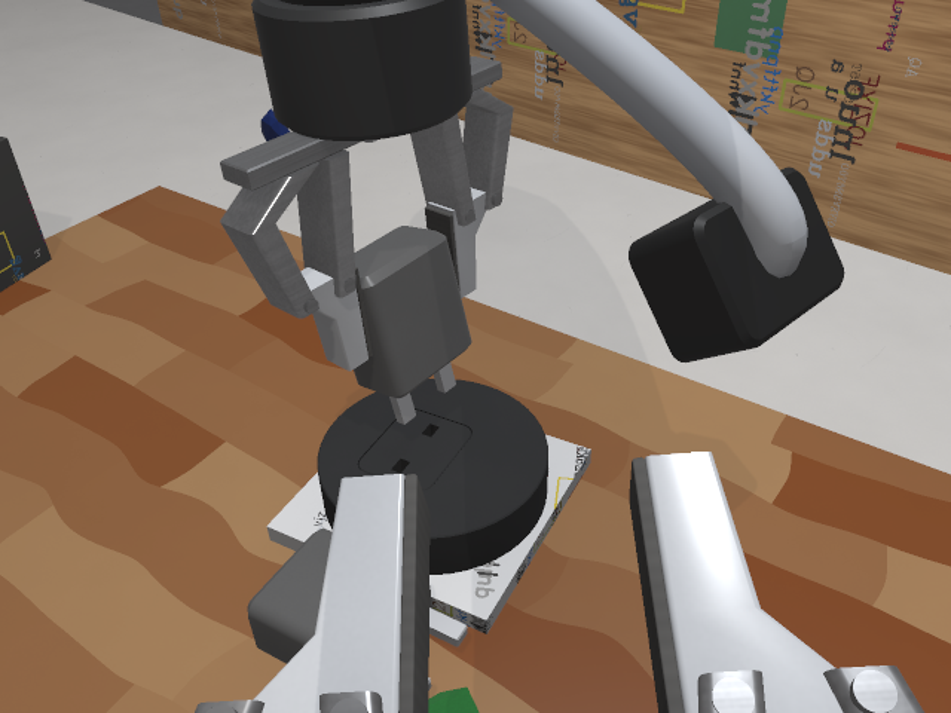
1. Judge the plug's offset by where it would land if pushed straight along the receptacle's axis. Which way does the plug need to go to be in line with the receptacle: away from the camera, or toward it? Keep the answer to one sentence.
It needs to go toward the camera.

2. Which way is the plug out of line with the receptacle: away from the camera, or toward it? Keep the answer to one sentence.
It is out of line away from the camera.

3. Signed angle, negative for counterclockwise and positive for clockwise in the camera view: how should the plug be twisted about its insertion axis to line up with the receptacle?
-13°

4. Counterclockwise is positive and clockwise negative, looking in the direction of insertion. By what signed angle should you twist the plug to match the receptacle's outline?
+13°

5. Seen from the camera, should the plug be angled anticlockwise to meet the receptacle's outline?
Yes

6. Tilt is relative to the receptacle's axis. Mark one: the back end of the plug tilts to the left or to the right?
left

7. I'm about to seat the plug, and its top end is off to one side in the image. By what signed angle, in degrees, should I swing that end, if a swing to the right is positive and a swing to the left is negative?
10°

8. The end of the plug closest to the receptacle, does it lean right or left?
It leans right.

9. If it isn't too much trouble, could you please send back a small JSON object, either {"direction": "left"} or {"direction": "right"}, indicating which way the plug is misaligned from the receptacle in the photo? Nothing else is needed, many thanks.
{"direction": "right"}

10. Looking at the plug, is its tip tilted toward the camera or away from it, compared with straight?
toward
